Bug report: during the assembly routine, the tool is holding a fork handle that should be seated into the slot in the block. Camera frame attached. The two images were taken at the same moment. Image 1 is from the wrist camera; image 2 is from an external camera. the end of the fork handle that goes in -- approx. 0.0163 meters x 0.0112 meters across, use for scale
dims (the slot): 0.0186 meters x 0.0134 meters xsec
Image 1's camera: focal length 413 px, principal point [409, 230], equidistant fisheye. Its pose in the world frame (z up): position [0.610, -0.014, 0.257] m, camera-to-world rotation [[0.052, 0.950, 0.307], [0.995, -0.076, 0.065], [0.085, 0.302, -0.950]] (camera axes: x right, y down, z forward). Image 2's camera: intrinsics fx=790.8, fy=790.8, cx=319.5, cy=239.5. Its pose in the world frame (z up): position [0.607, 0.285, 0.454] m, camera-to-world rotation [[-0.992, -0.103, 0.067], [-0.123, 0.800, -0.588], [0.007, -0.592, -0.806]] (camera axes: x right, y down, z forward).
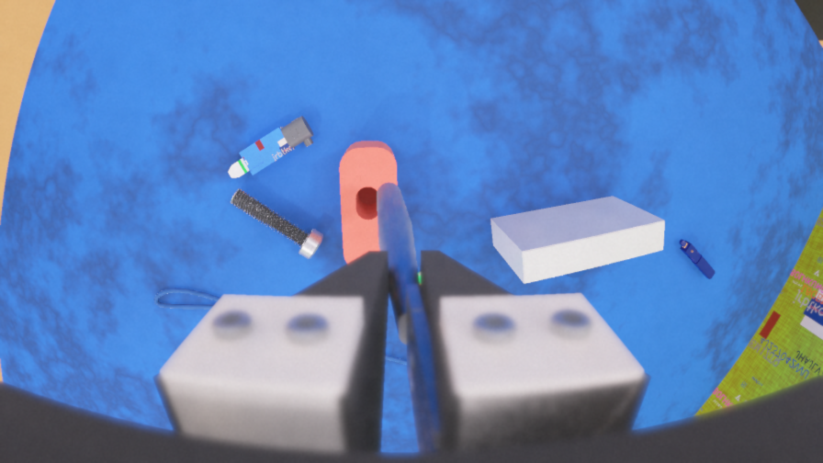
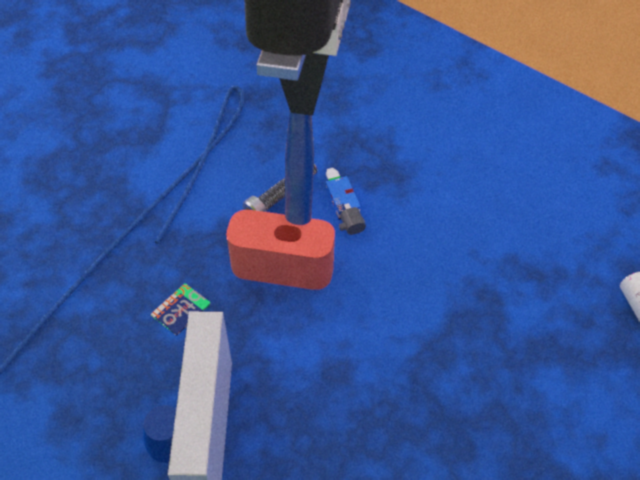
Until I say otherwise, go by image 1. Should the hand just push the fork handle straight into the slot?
Not yet. Shift the fork handle 10.3 mm left and 9.5 mm toward the bottom of the picture. Then push it straight in.
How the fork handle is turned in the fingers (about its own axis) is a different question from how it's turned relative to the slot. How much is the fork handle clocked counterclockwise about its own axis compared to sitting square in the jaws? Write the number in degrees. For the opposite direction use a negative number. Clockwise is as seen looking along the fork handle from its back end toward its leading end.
0
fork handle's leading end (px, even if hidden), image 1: [388, 198]
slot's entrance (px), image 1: [368, 203]
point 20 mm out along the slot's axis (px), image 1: [367, 213]
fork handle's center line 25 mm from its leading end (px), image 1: [390, 210]
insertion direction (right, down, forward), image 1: [-0.09, -0.30, 0.95]
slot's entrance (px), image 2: [287, 233]
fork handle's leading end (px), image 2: [298, 220]
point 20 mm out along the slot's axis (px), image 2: [287, 214]
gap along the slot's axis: 28.7 mm
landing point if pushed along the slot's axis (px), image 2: [299, 248]
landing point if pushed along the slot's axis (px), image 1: [386, 186]
